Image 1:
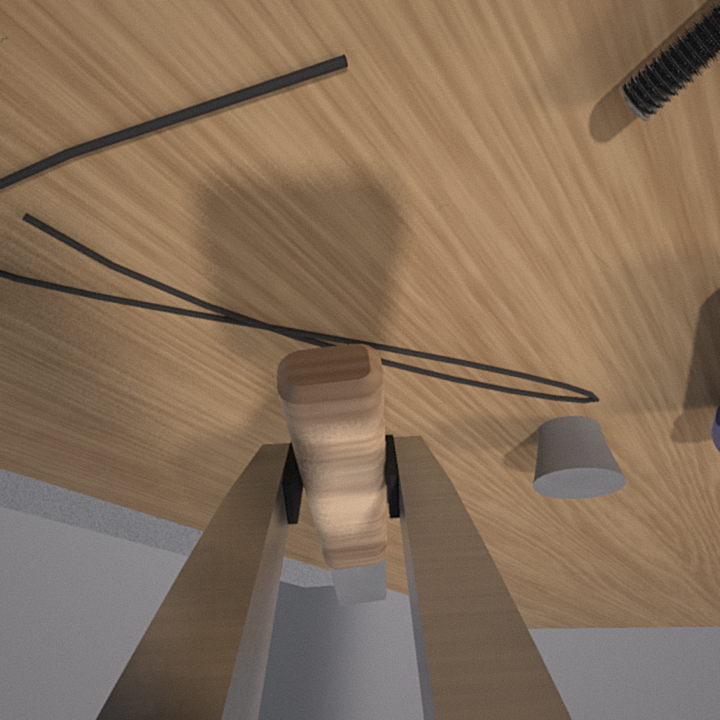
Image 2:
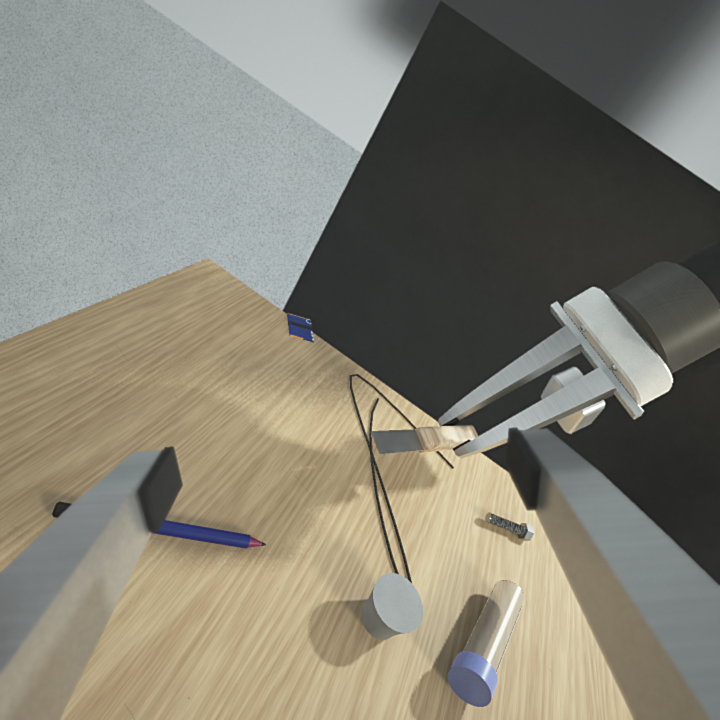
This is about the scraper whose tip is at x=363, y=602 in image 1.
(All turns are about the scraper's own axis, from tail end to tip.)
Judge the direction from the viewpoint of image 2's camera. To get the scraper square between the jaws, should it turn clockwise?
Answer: No
